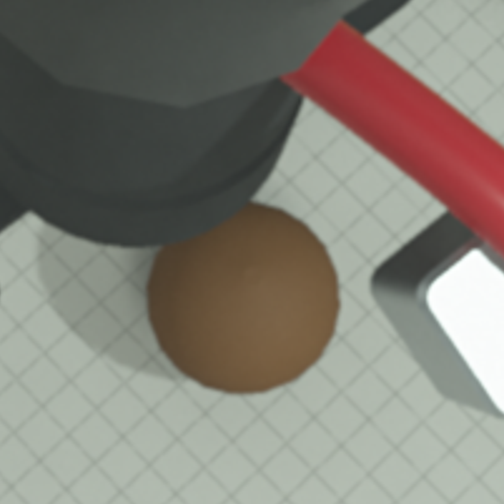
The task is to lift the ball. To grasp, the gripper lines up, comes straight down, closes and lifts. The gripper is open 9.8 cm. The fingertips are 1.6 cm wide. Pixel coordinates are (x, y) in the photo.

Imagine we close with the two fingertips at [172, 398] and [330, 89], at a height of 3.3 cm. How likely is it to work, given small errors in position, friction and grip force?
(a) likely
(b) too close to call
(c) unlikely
a
